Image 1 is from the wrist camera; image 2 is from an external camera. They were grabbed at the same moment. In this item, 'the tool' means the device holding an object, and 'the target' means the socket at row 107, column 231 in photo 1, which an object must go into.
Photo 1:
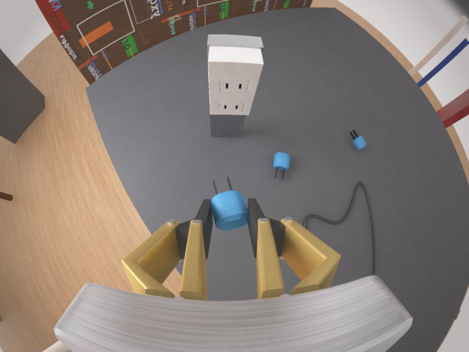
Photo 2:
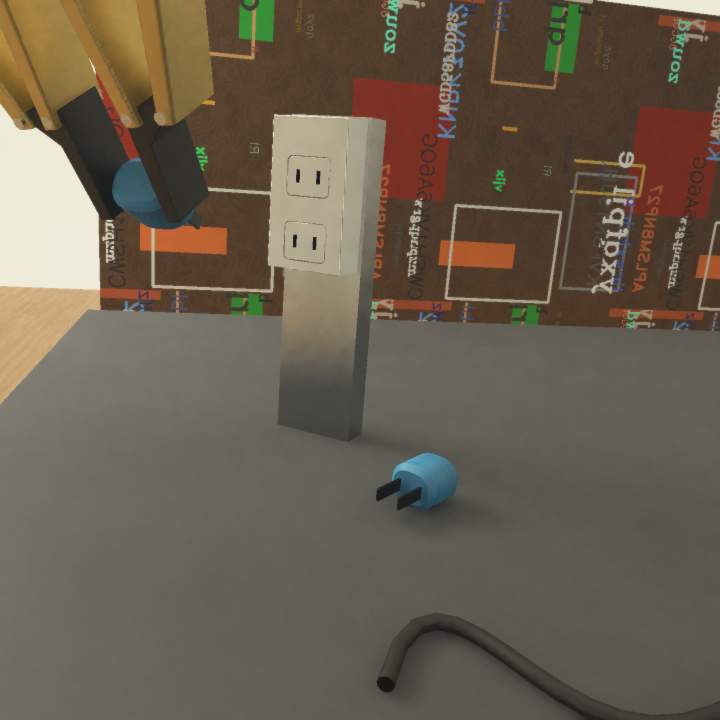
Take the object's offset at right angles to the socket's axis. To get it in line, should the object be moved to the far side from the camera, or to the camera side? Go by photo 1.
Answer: To the far side from the camera, 13.6 mm.
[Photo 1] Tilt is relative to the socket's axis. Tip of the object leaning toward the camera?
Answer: No
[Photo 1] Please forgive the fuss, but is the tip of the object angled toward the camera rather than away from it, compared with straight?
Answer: No
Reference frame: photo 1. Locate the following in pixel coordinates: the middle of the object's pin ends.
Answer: (220, 179)
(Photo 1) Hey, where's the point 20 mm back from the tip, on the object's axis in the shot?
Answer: (226, 198)
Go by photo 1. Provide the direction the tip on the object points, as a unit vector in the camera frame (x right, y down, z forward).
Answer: [-0.26, -0.76, 0.60]
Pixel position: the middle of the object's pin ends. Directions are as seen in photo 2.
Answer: (186, 222)
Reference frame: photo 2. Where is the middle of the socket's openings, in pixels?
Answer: (304, 242)
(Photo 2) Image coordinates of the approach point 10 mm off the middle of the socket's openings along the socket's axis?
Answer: (295, 243)
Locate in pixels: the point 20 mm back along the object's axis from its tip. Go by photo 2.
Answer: (167, 205)
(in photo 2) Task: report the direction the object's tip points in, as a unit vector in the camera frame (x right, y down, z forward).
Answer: [0.18, 0.18, 0.97]
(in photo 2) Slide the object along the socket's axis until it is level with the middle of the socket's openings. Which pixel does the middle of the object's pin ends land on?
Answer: (287, 216)
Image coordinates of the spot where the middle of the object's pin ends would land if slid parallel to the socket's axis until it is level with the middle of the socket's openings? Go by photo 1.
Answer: (220, 99)
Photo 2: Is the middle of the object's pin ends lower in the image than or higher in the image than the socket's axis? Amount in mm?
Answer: 14.8 mm higher
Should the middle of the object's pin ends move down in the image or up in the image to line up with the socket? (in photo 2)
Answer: down
